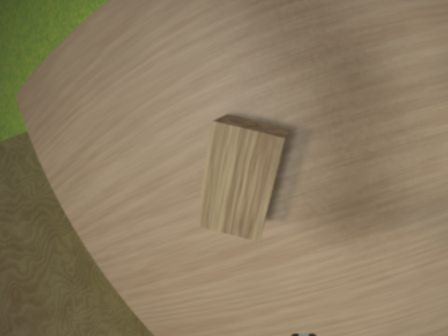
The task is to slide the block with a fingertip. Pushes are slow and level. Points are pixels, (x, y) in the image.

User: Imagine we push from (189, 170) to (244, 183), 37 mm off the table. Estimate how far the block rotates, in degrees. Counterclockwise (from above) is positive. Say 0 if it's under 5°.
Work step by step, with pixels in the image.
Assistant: In the image, it goes mostly right.
The center of mass is at (242, 176). Projected to the push's height, it's at (238, 181).
The push's line passes through the center of mass.
Pushing right, through the center of mass, slides it with almost no turn.
Answer: 0
